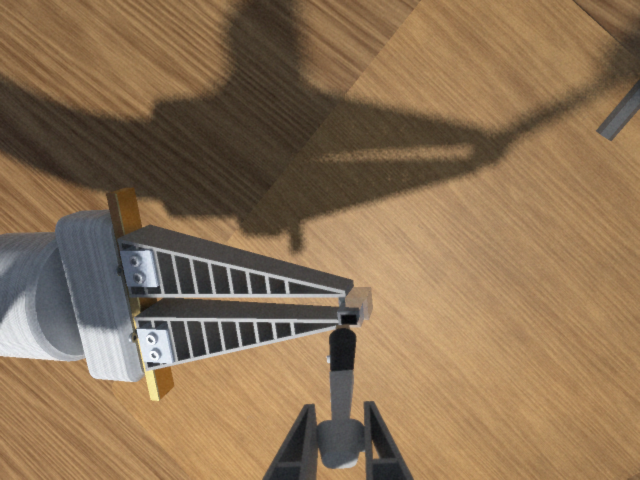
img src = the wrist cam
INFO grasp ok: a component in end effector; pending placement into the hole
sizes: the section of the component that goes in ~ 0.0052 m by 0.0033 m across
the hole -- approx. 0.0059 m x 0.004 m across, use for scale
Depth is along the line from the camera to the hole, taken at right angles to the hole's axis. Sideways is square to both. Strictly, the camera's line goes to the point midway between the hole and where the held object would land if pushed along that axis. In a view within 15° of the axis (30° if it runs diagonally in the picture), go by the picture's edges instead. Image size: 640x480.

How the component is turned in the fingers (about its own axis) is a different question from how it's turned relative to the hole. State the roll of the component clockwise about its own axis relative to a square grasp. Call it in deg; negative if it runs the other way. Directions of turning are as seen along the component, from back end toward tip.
-2

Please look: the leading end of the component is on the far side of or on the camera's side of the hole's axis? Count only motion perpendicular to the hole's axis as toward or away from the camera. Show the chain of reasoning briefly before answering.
Tip at (343, 328), hole at (348, 319)
Gap along the axis ≈ 4.3 mm
Pushed straight in, it lands at (345, 323)
Its miss has a component of 5.0 px away from the camera
Scale that way ≈ 2.29 px/mm
Offset = 5.0 / 2.29 = 2.2 mm
Answer: Far side

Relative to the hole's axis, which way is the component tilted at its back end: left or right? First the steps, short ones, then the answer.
Tip at (343, 328)
50 mm back along its center line: (340, 411)
If it were straight, that would be at (310, 401)
The difference has a component of 31.8 px right
At about 3.38 px/mm, that's 31.8 / 3.38 = 9.4 mm
Its back end leans asin(9.4 / 50) = 11° that way, so its tip points left
Answer: Right

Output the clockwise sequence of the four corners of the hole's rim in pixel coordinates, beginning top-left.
(340, 315), (355, 314), (356, 324), (341, 324)

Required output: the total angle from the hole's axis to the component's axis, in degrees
11°

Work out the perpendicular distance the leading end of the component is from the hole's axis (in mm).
2.3 mm
